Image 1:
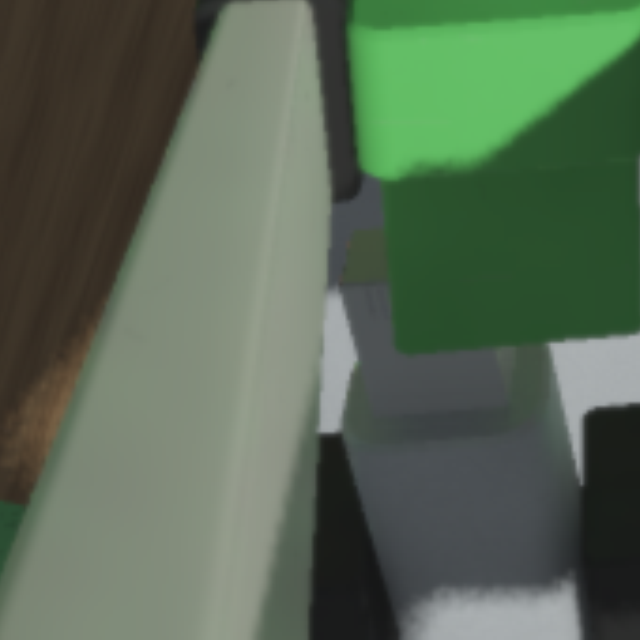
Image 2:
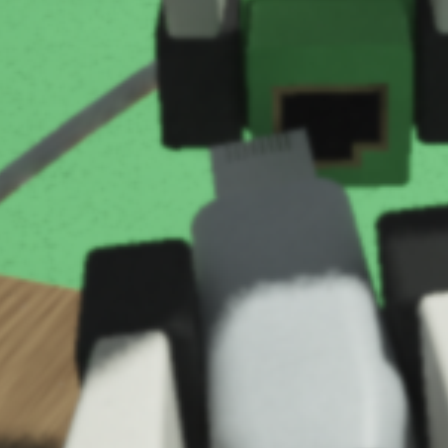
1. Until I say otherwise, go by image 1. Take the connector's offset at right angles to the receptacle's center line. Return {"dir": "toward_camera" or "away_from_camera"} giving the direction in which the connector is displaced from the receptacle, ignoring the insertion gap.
{"dir": "away_from_camera"}

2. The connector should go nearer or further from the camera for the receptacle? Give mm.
Nearer, 5.1 mm.

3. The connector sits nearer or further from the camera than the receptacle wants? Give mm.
Further, 5.1 mm.

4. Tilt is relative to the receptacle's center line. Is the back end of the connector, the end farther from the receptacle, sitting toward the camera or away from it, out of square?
Away from it

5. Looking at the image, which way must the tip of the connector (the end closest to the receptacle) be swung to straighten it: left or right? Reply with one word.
right

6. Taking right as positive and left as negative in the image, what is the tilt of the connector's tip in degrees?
-7.3°

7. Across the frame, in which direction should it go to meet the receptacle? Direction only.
right

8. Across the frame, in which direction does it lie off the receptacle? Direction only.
left
